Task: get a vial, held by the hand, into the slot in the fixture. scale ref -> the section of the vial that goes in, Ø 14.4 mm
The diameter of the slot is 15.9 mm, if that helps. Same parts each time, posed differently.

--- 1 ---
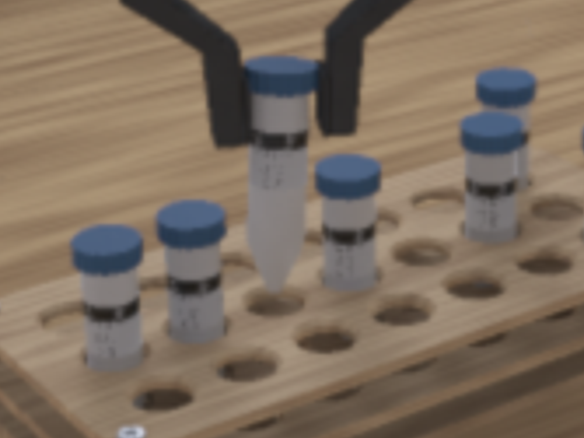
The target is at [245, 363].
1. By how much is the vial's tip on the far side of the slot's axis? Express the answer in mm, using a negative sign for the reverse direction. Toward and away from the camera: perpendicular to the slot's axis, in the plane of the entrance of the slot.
+1

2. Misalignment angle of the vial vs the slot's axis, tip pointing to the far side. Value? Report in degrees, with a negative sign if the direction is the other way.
-7
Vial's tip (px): [274, 290]
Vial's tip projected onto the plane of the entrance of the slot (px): [277, 359]
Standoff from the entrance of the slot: 20 mm

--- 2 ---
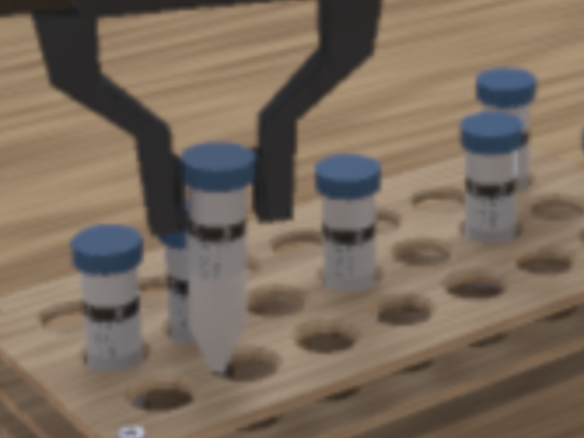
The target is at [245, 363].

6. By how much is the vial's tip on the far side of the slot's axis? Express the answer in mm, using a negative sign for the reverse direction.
-2

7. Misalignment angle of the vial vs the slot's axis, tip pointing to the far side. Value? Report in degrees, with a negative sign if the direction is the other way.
0
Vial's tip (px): [217, 368]
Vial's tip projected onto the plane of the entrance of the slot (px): [217, 369]
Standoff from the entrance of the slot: 0 mm

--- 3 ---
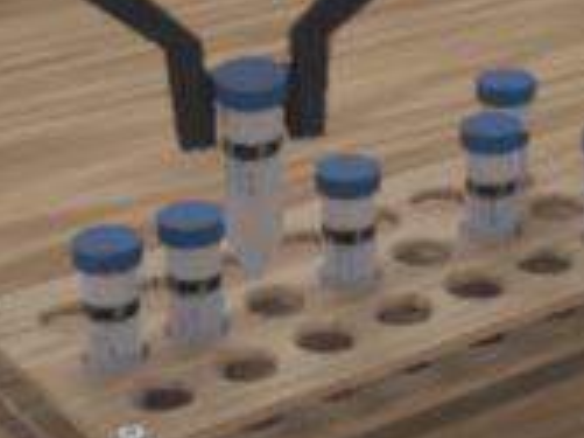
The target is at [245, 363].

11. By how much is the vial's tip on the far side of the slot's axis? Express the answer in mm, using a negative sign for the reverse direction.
+5

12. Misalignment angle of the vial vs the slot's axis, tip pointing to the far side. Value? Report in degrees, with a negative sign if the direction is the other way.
+7
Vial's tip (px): [255, 277]
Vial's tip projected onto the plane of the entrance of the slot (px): [258, 352]
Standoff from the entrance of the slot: 21 mm

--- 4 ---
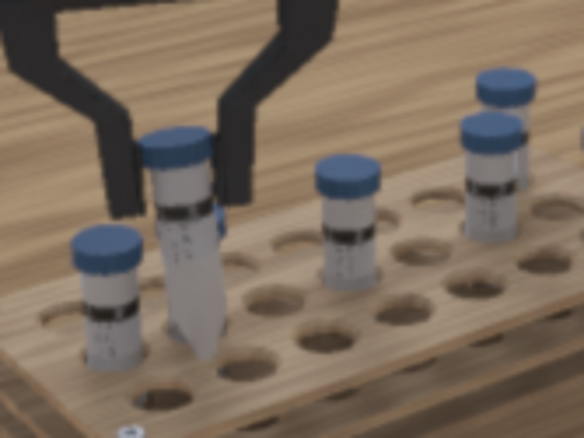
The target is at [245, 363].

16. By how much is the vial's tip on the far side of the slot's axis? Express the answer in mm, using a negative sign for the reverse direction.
-2

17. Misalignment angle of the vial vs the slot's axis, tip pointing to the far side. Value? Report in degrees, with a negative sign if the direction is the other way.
-7
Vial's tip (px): [206, 357]
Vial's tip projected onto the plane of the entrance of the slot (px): [207, 369]
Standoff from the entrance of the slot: 4 mm

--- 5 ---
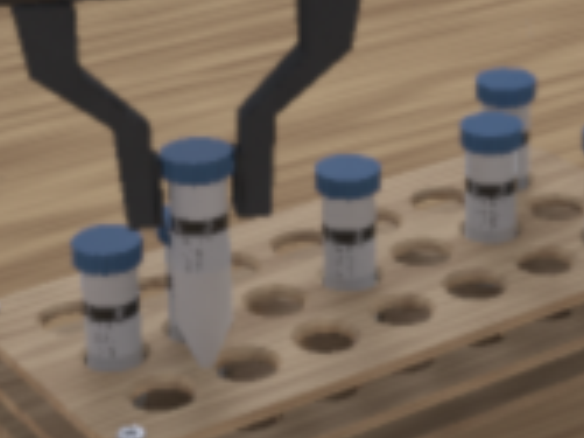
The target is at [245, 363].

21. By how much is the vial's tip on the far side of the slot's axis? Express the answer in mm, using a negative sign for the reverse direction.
-2

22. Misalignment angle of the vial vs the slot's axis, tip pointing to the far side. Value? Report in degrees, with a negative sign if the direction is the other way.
-2
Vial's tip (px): [206, 365]
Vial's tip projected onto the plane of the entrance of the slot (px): [207, 368]
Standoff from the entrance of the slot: 1 mm

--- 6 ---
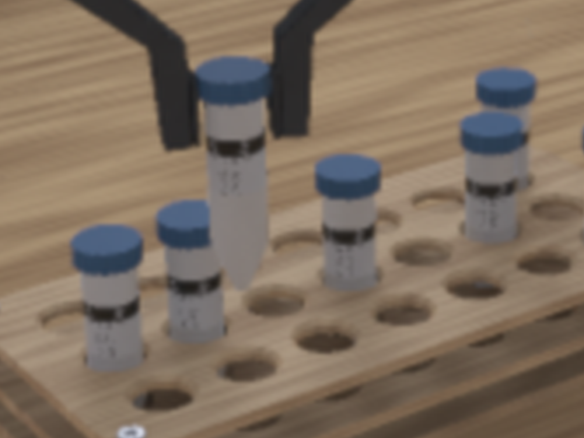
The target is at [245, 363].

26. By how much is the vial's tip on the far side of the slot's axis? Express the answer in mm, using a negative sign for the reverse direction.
0

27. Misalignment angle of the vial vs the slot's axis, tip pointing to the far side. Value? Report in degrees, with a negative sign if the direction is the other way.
0
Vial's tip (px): [242, 287]
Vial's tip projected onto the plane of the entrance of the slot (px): [245, 363]
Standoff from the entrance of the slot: 21 mm

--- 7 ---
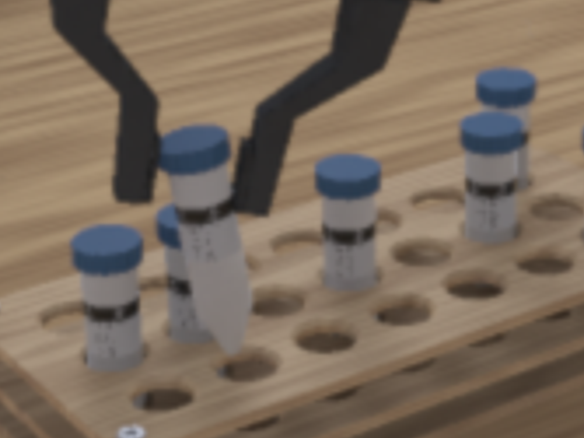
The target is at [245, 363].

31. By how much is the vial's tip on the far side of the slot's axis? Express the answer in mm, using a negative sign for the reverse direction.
-3

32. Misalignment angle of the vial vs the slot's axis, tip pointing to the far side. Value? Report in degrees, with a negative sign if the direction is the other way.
-2
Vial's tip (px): [233, 351]
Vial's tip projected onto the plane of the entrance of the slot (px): [234, 369]
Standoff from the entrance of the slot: 5 mm

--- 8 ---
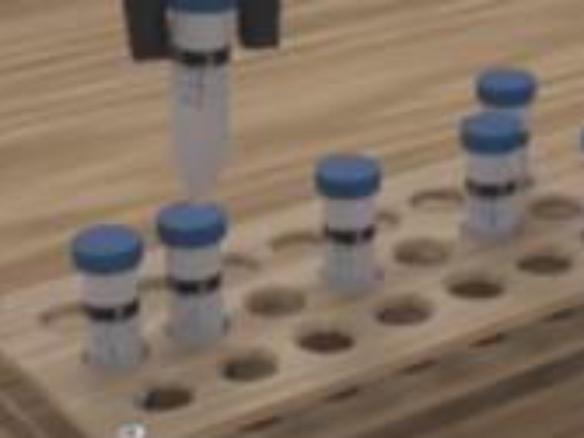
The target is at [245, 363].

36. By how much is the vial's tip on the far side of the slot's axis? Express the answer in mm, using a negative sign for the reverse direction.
+5

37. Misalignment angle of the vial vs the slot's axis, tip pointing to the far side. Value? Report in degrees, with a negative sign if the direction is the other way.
0
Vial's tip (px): [198, 204]
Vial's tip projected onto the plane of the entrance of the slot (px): [207, 356]
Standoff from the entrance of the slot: 43 mm
